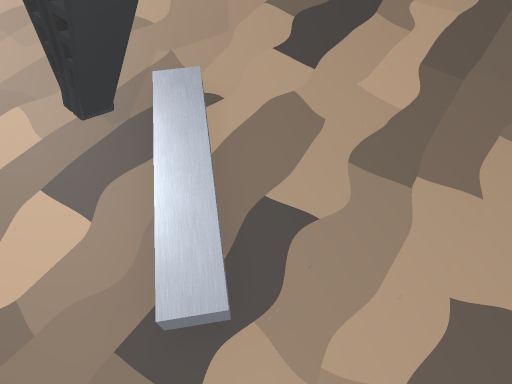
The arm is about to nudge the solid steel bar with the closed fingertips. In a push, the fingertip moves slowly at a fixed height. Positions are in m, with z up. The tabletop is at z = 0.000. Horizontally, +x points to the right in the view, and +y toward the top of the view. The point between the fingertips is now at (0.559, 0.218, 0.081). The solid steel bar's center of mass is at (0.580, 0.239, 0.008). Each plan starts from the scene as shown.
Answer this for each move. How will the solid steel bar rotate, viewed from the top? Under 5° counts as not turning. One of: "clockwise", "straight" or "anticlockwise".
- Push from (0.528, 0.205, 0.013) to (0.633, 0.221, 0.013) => anticlockwise
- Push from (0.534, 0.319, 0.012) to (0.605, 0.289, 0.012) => clockwise
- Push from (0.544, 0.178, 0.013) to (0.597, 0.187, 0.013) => anticlockwise
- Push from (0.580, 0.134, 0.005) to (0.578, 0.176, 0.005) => straight
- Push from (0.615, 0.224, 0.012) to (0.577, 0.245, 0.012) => straight
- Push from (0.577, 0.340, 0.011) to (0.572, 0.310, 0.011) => straight
